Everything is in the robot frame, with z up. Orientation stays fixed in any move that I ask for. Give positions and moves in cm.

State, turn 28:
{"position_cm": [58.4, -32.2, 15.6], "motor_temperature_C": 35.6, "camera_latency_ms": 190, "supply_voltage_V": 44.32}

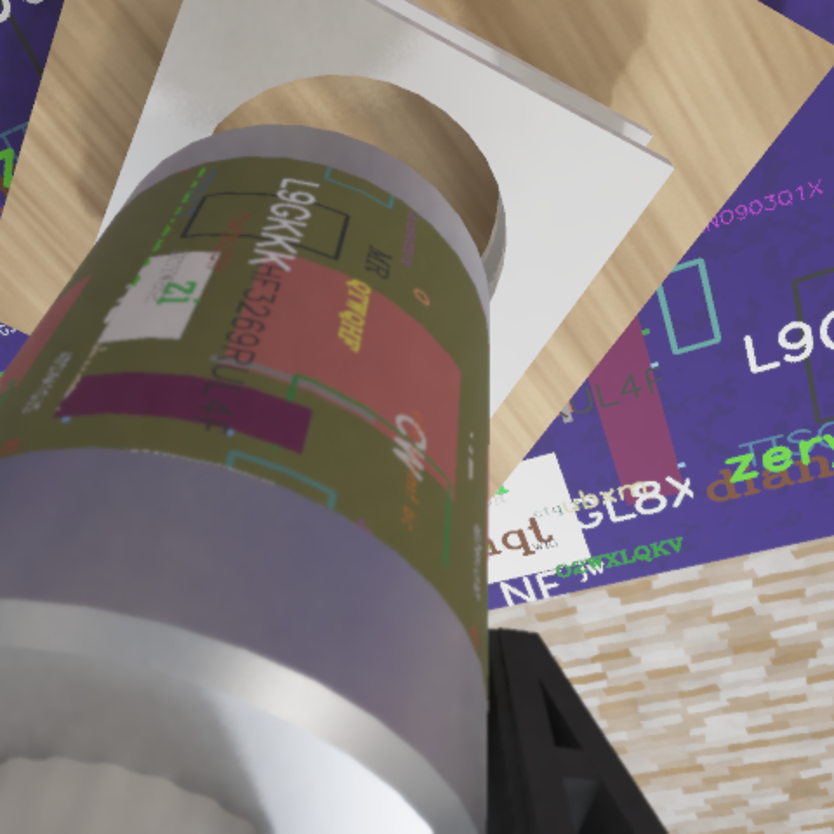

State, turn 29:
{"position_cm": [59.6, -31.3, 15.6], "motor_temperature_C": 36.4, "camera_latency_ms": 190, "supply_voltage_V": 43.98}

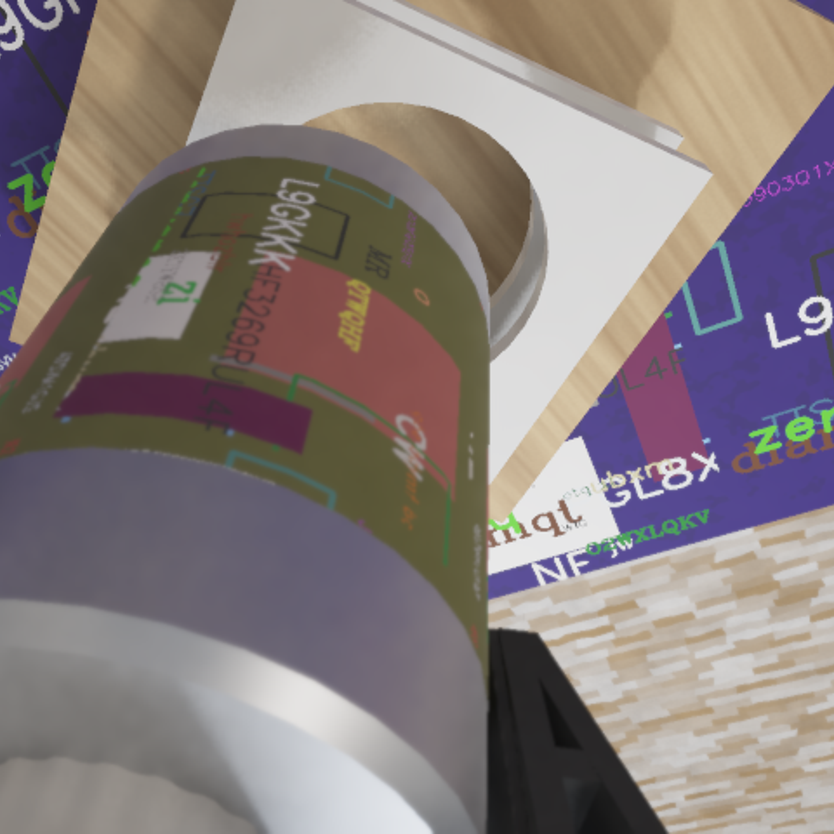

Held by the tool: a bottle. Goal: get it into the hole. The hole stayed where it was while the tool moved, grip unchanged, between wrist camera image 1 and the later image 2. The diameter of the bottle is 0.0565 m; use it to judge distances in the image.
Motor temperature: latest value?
36.4 C
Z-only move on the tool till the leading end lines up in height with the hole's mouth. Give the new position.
[59.6, -31.3, 12.5]
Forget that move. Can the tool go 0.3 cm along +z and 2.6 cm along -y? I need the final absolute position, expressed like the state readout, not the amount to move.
[59.6, -33.9, 15.9]
